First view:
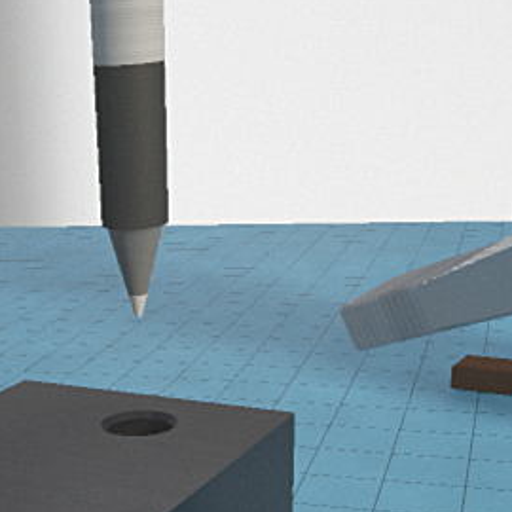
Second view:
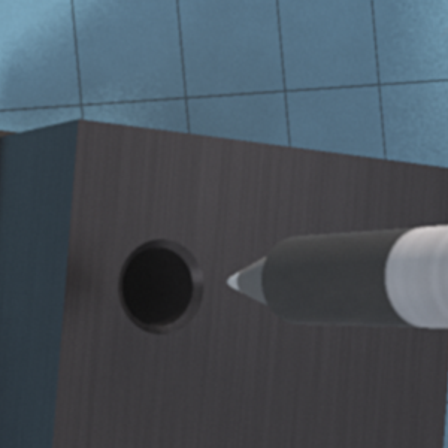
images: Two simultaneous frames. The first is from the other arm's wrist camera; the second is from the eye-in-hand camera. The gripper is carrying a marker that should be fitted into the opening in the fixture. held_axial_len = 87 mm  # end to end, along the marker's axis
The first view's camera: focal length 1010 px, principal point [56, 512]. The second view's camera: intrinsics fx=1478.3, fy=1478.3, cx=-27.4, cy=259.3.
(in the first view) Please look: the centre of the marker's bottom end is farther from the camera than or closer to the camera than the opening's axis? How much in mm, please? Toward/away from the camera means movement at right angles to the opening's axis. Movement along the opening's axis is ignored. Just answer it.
1 mm closer

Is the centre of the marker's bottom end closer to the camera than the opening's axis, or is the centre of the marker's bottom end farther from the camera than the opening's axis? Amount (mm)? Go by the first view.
1 mm closer

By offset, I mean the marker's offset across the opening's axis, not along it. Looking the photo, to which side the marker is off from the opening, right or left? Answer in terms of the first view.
Right

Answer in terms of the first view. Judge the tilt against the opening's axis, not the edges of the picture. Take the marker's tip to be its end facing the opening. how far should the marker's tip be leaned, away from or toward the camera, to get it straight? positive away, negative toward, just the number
-3°
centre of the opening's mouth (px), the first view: [139, 423]
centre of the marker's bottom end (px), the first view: [138, 316]
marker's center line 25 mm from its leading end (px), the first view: [133, 183]
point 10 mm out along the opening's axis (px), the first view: [137, 376]
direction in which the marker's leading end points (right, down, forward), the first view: [0.07, 0.89, 0.45]
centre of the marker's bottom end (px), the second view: [231, 281]
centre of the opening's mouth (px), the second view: [161, 286]
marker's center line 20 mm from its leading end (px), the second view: [307, 280]
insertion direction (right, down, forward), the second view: [-0.34, 0.00, 0.94]
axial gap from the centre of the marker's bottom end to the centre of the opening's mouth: 22 mm
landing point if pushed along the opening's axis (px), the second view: [164, 280]
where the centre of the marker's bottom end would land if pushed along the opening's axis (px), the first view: [142, 424]

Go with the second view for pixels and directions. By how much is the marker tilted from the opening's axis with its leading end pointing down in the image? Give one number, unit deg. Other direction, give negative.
1
